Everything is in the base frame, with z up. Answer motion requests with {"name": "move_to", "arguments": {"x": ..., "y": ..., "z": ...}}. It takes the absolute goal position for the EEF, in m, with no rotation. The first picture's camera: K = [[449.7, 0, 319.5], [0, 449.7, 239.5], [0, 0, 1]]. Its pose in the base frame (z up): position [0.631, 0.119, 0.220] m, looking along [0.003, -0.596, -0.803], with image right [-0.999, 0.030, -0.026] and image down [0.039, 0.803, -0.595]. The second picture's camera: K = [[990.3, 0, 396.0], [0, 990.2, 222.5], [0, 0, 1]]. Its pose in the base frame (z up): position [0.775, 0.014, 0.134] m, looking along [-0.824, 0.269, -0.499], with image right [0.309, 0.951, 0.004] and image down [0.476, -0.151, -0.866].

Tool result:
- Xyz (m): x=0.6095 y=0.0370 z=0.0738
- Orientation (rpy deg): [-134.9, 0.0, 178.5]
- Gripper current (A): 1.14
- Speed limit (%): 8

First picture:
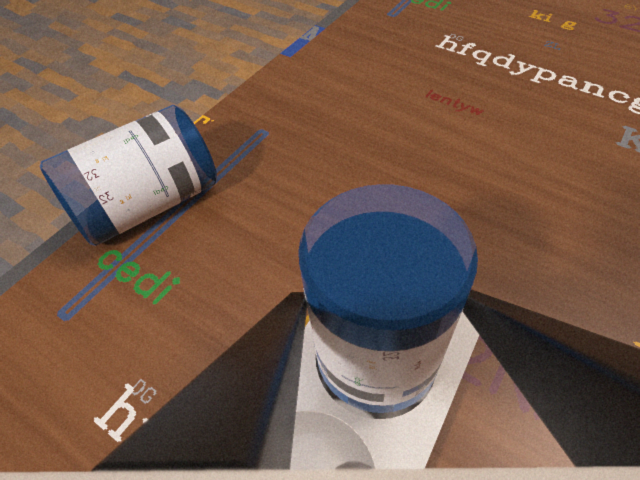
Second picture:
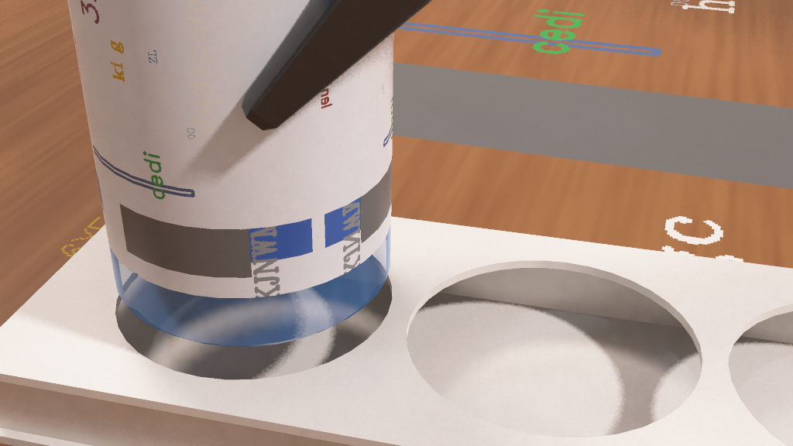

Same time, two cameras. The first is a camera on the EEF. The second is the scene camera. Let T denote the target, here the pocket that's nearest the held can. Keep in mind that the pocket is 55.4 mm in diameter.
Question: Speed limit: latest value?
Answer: 8%

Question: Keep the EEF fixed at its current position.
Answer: {"name": "move_to", "arguments": {"x": 0.6095, "y": 0.0370, "z": 0.0738}}

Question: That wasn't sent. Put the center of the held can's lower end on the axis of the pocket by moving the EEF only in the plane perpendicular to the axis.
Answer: {"name": "move_to", "arguments": {"x": 0.6097, "y": 0.0367, "z": 0.0738}}
